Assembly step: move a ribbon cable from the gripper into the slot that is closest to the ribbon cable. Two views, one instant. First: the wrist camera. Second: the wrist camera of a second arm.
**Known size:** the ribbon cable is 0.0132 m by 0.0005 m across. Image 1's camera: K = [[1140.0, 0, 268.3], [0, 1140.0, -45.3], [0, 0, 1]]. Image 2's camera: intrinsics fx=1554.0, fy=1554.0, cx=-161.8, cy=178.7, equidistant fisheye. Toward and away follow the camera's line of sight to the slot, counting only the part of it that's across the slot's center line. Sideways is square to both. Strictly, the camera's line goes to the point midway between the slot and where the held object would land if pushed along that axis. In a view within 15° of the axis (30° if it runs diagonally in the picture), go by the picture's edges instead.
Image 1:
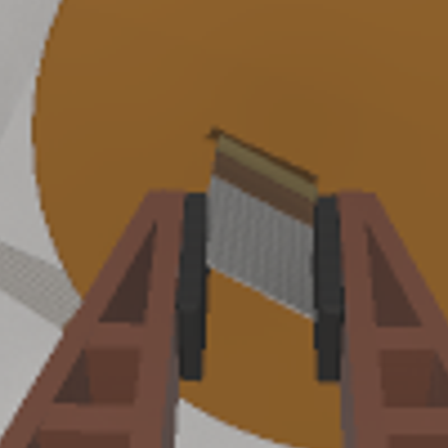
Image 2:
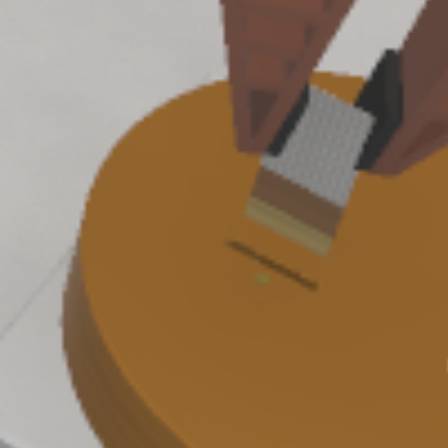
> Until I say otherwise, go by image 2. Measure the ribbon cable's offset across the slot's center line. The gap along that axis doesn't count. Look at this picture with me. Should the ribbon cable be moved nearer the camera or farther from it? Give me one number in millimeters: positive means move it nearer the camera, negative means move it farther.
+1.8 mm

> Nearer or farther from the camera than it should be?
farther

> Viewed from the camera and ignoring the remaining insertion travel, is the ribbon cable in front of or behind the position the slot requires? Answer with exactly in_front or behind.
behind

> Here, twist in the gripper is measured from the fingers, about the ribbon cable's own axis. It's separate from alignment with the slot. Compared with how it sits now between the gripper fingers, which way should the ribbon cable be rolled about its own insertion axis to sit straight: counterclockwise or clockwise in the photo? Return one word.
counterclockwise
